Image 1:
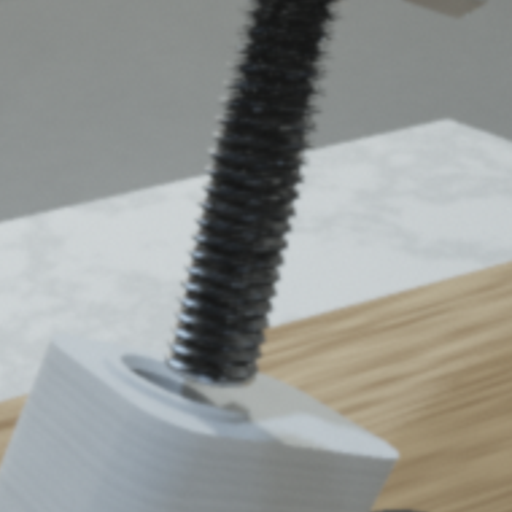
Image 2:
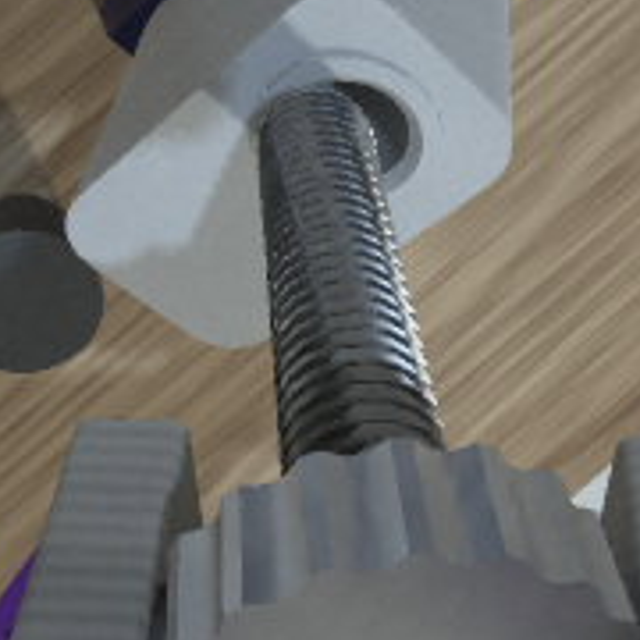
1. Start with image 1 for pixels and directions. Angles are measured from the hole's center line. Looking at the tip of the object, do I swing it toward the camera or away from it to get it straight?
Toward
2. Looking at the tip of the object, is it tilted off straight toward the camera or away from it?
Away
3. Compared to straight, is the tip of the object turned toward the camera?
No
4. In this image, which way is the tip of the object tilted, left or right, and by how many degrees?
Right, 10.3 degrees
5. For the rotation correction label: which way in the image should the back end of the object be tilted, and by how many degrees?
Right, 10.3°
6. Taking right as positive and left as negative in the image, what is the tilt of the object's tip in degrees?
10.3°
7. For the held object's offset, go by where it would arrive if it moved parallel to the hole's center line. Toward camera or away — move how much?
3 mm away from the camera.
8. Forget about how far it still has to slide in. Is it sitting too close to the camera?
Yes
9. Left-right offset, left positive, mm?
-4 mm
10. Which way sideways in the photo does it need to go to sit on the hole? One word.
left
